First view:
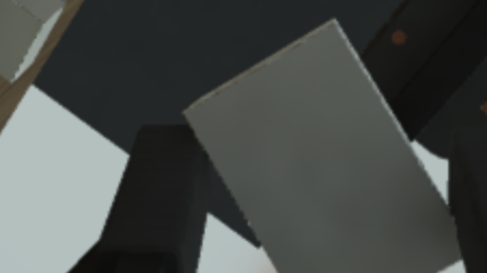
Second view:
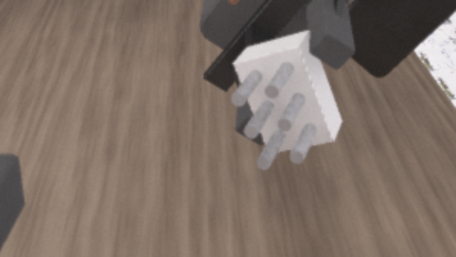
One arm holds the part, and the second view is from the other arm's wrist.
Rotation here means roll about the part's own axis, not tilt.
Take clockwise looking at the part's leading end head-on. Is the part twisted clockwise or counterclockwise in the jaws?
Clockwise
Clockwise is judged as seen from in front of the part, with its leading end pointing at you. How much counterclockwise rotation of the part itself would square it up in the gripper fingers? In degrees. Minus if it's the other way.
+31
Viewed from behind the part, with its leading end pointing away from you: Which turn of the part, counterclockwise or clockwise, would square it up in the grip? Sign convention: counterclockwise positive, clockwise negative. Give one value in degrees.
-31
